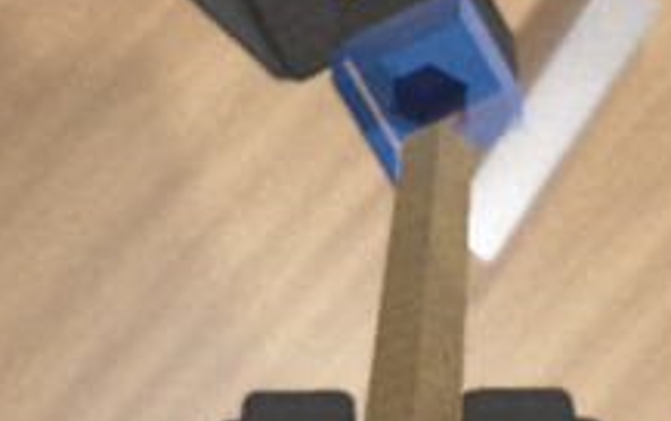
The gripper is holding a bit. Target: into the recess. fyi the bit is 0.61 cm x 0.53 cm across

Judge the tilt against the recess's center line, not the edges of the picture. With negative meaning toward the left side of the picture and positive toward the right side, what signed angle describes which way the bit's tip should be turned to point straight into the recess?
-2°
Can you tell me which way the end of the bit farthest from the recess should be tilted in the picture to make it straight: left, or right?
Right
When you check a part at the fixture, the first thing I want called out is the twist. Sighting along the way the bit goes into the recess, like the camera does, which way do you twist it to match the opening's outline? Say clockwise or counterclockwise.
counterclockwise
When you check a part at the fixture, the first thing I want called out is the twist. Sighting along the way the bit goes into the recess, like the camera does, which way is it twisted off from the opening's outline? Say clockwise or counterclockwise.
clockwise
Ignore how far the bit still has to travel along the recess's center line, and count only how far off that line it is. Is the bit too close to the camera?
No.
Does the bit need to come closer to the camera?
Yes.
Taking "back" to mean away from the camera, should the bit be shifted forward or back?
forward
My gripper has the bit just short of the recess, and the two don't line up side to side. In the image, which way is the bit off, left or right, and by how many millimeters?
Right, 0.7 mm
